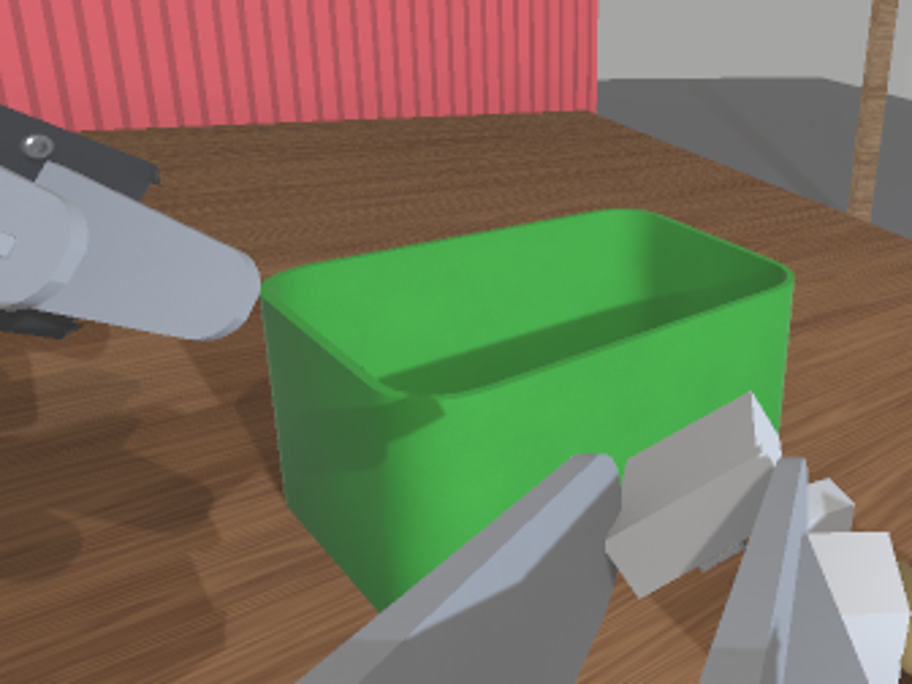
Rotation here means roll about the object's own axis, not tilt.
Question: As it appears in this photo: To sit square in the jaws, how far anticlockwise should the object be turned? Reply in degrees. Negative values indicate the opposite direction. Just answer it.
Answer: -28
